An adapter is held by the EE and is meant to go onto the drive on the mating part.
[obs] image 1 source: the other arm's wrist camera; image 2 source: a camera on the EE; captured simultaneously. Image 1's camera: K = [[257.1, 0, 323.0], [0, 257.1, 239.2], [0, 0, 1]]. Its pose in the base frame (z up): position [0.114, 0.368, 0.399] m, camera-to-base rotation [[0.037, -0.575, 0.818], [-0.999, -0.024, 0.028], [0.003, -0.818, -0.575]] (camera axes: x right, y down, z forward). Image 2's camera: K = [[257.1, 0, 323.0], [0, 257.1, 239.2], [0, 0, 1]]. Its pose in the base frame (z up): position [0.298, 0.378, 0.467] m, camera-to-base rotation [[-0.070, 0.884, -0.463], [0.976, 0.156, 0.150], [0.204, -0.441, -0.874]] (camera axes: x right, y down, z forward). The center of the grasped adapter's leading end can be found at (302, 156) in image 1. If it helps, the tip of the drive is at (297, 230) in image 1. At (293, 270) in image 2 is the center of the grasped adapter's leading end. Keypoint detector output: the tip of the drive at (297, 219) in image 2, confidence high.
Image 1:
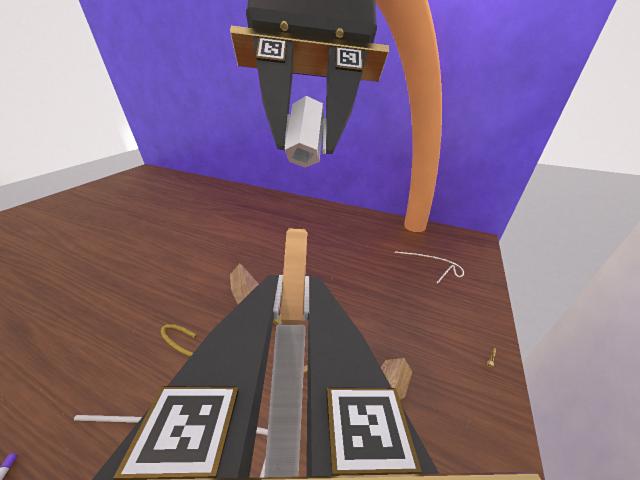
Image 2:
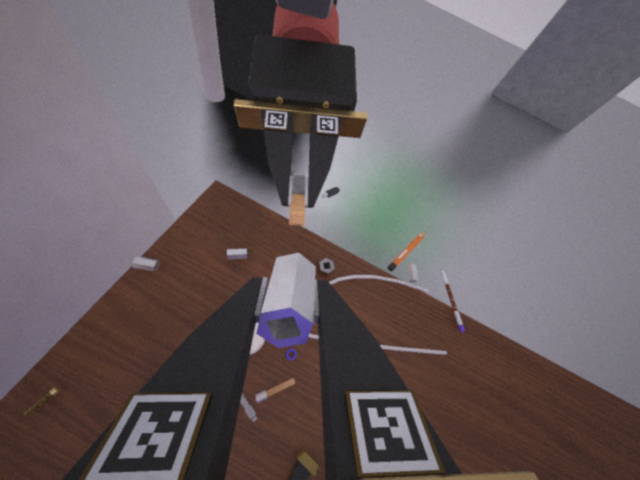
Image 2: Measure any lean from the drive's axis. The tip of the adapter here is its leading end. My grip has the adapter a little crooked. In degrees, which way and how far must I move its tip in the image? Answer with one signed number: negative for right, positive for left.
3°
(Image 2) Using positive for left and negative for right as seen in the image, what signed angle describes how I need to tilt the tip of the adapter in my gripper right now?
3°
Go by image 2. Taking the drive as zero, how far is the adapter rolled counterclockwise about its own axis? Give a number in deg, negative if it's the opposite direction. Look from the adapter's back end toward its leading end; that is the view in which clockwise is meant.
19
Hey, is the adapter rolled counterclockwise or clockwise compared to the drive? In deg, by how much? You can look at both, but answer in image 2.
Counterclockwise, 19°
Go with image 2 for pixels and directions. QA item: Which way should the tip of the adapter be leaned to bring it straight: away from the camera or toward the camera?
The tip should be leaned 5° away from the camera.
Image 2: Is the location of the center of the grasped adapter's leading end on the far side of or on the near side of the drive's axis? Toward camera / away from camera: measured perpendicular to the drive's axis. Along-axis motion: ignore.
Far side
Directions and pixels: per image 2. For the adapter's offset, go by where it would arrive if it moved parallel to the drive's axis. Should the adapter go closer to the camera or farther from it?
Closer
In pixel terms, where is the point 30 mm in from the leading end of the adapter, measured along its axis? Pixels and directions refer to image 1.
(308, 115)
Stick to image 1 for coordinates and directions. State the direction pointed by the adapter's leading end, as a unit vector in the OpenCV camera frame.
[-0.08, 0.93, -0.37]
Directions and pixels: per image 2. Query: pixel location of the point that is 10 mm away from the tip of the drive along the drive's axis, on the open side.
(296, 225)
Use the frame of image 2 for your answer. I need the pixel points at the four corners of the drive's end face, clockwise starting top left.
(290, 213), (303, 213), (303, 225), (290, 225)
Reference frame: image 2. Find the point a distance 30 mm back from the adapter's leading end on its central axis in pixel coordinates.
(285, 320)
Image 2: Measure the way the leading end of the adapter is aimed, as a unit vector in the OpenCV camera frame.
[0.00, -0.49, 0.87]
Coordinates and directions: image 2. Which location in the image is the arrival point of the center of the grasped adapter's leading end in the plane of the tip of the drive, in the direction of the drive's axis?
(296, 231)
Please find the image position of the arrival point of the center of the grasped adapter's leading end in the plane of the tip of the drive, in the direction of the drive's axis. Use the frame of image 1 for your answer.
(297, 235)
